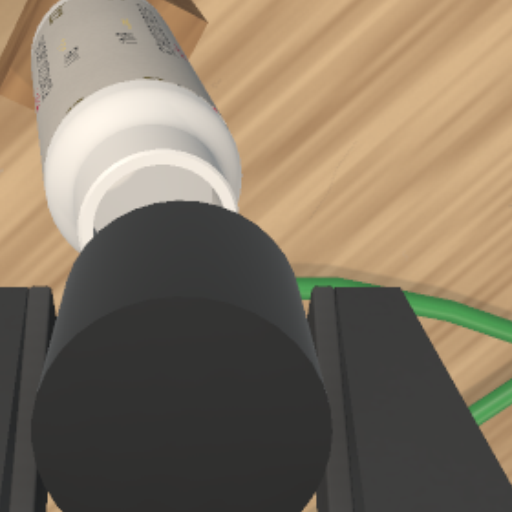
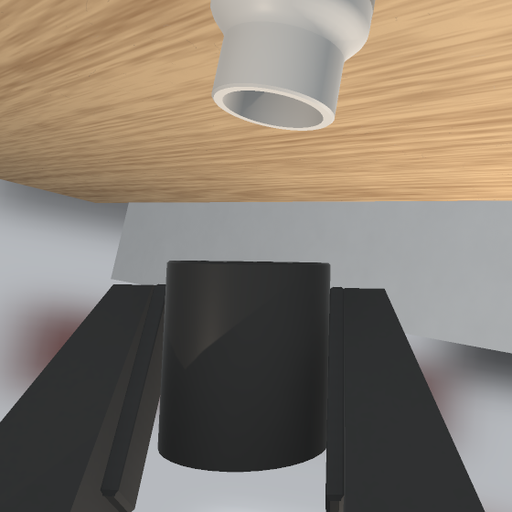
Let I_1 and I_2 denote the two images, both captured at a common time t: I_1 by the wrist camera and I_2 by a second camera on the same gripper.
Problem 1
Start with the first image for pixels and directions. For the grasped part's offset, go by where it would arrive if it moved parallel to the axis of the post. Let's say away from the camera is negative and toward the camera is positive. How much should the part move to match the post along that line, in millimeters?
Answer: -1 mm

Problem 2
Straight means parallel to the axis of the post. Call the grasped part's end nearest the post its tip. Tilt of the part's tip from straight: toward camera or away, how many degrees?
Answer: Away, 7°

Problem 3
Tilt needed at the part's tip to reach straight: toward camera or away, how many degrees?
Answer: Toward, 7°

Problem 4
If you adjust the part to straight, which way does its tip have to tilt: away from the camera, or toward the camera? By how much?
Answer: Toward the camera, 7 degrees

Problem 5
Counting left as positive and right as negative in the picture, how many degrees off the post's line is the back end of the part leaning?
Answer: 7°
